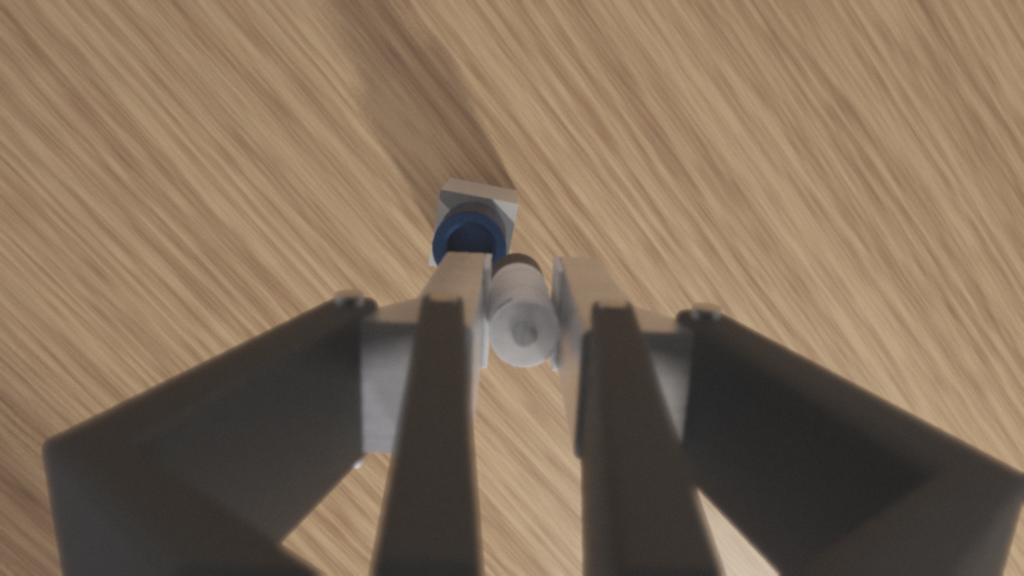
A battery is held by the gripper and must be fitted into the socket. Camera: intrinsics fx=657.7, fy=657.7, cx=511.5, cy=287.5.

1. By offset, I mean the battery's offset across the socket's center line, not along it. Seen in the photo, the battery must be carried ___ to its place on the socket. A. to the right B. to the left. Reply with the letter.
B
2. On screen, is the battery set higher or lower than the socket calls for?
lower
